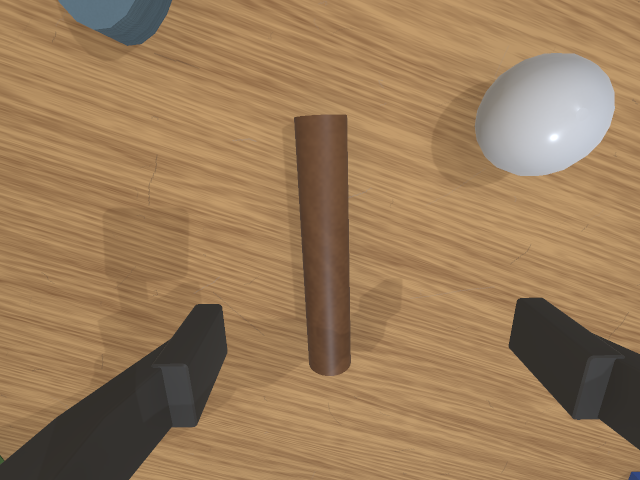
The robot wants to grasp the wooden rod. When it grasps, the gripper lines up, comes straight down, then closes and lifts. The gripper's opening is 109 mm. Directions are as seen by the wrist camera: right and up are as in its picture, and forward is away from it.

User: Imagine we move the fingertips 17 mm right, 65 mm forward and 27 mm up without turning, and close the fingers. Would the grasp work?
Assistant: Yes

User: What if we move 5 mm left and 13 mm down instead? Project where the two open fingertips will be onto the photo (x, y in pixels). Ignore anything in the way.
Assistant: (213, 363) and (499, 358)

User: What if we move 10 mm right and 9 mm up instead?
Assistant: (251, 306) and (537, 301)

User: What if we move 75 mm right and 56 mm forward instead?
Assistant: (389, 301) and (587, 297)
